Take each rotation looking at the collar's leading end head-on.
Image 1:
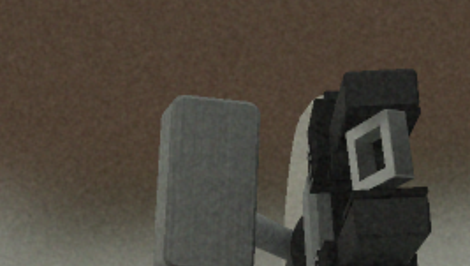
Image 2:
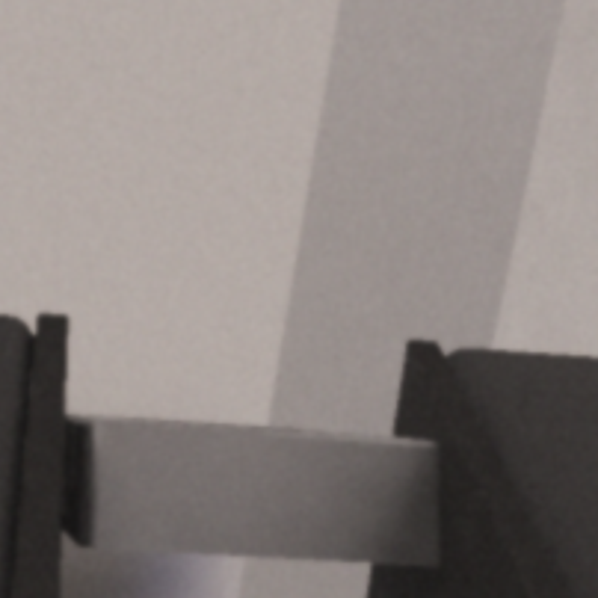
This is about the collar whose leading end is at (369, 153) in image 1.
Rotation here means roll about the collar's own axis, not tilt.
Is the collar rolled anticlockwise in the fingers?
yes
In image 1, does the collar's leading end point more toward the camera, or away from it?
toward
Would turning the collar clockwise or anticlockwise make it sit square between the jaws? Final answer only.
clockwise
